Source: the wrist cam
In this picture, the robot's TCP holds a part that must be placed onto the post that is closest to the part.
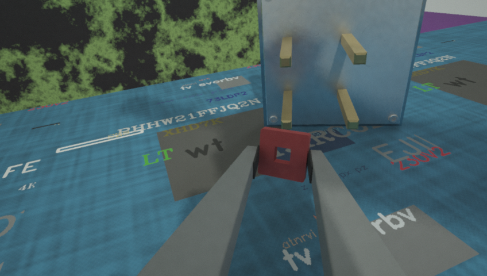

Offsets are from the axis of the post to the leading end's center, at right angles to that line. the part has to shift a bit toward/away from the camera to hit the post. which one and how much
away, 3 mm
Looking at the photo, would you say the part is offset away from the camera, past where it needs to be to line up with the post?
No
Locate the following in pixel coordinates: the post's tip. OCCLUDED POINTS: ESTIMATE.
(286, 125)
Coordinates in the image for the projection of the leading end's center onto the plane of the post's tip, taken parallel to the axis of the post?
(286, 121)
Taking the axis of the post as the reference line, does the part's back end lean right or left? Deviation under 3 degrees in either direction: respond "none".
Left
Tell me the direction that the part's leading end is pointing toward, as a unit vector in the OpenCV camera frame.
[0.38, -0.24, 0.89]
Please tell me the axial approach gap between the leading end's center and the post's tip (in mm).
35 mm
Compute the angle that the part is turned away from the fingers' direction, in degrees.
14 degrees
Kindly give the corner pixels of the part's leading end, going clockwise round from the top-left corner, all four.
(263, 126), (311, 133), (305, 179), (260, 170)
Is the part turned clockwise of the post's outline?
Yes.
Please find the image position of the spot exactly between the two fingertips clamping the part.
(283, 154)
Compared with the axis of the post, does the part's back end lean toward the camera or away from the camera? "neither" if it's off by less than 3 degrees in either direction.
Toward
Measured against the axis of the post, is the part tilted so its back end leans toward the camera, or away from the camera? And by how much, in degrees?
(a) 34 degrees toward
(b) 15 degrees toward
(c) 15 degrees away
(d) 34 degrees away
b
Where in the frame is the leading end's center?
(284, 152)
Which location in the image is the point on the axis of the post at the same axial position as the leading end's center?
(284, 157)
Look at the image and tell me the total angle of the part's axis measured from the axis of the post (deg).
20 degrees
